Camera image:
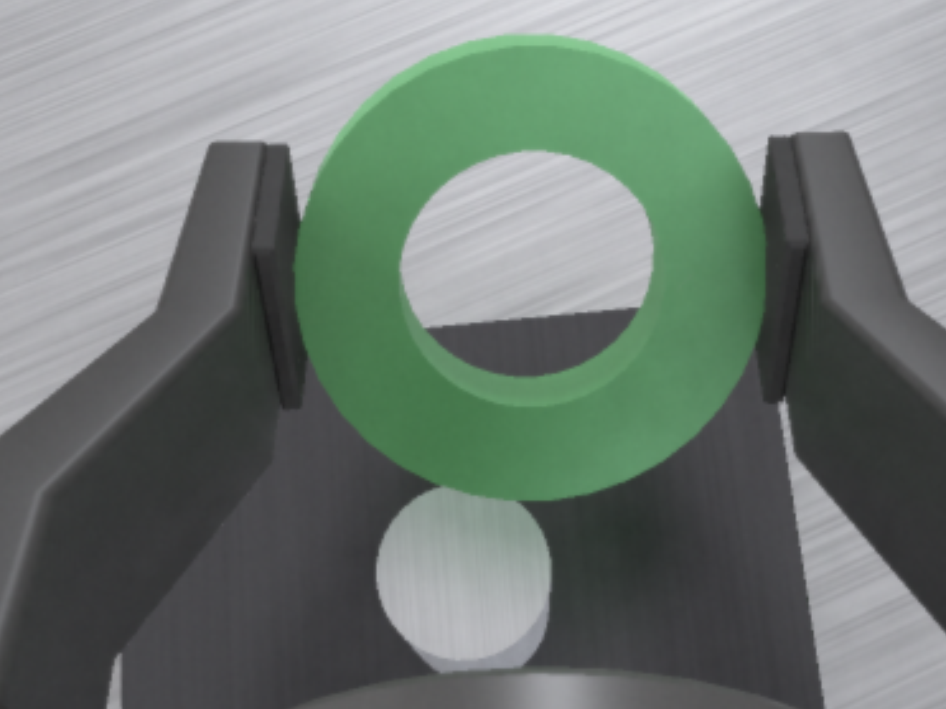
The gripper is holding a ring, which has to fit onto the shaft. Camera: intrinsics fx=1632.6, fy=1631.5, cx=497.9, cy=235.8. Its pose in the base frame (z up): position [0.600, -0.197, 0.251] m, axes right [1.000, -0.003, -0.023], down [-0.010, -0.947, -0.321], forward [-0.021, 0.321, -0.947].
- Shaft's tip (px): (463, 570)

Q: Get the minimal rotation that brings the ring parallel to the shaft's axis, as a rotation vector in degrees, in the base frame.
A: [-34, -4, 0]
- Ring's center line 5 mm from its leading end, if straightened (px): (526, 242)
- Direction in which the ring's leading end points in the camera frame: [-0.04, -0.26, 0.97]

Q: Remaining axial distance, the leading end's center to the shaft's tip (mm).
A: Hard to tell when looking along the axis: probably 17 to 37 mm. A look from the side would settle it.
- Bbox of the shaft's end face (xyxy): [376, 483, 550, 660]
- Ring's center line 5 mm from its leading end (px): (530, 271)

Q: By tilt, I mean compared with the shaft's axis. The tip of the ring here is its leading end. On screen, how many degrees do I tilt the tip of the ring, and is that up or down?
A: 34°, down

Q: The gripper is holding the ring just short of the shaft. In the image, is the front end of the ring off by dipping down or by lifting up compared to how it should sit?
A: up

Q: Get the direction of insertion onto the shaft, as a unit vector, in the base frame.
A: [0.00, 0.00, -1.00]
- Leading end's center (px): (527, 257)
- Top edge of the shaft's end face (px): (464, 483)

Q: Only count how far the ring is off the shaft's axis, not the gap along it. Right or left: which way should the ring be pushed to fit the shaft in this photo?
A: It should be pushed to the left.

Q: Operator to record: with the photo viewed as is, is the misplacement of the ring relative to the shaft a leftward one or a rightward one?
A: Rightward

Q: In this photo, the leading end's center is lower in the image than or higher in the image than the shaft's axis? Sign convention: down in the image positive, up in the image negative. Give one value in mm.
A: -27.5

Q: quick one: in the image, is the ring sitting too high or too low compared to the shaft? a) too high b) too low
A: a
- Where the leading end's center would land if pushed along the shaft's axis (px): (528, 342)
